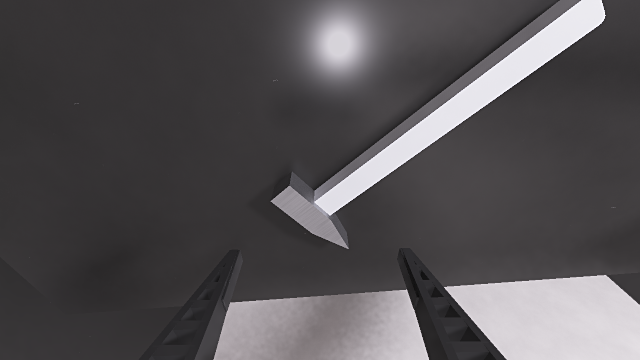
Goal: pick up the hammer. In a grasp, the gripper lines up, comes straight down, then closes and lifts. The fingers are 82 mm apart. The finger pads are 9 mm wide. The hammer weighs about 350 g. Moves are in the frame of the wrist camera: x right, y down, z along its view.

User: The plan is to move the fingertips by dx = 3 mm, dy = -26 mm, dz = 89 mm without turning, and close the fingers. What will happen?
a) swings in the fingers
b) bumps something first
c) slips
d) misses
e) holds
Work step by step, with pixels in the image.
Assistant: Open fingertips: [276, 195] and [369, 194]
Their height above the table: 15 mm
Way in: a finger hits the hammer at [274, 198].
Answer: b

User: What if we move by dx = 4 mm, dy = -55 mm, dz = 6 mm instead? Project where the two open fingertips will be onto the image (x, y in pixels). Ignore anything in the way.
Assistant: [252, 150] and [402, 149]

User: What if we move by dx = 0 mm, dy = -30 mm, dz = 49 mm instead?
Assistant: [262, 193] and [377, 192]

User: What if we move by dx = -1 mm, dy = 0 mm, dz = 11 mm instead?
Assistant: [245, 249] and [389, 247]

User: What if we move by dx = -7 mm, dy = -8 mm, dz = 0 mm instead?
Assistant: [228, 239] and [384, 237]
